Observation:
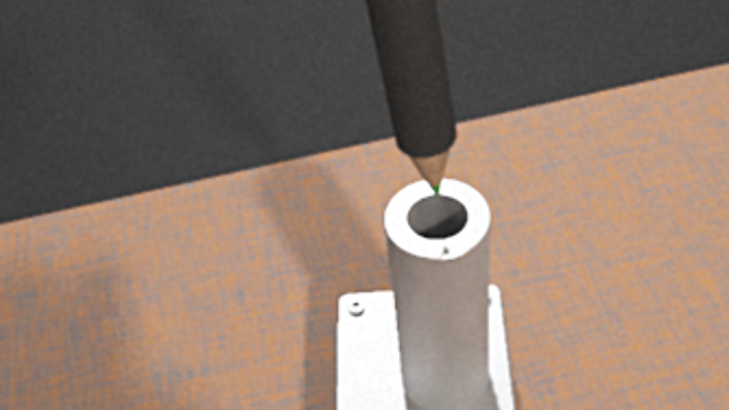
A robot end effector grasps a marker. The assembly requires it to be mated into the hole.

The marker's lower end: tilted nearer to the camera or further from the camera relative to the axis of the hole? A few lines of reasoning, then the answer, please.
If it were straight, the marker would be seen about 44° from end-on
It's seen about 46° from end-on
Its top leans 46 - 44 = 2° further from the camera, so its lower end points nearer to the camera
Answer: Nearer
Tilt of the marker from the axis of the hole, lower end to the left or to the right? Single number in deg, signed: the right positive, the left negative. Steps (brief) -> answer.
Lower end at (436, 193)
30 mm back along its center line: (416, 84)
If it were straight, that would be at (431, 87)
The difference has a component of 15.1 px to the left
At about 5.14 px/mm, that's 15.1 / 5.14 = 2.9 mm
Its top leans asin(2.9 / 30) = 6° that way, so its lower end points to the right
Answer: 6
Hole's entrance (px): (437, 216)
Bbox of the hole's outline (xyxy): [405, 193, 469, 241]
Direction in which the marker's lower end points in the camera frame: [0.10, 0.74, 0.66]
